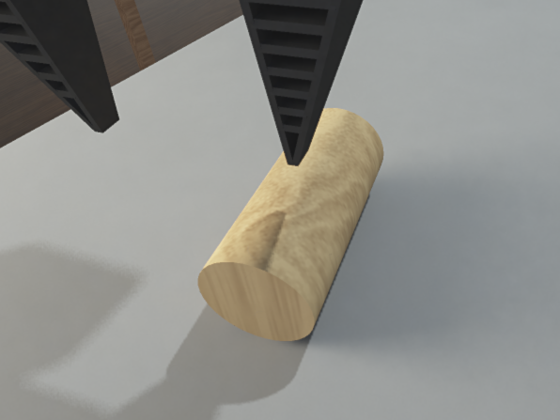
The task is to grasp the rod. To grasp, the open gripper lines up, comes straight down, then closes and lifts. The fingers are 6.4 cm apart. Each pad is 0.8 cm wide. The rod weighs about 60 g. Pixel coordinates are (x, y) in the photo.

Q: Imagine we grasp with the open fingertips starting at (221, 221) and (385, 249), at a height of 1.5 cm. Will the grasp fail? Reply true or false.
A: false
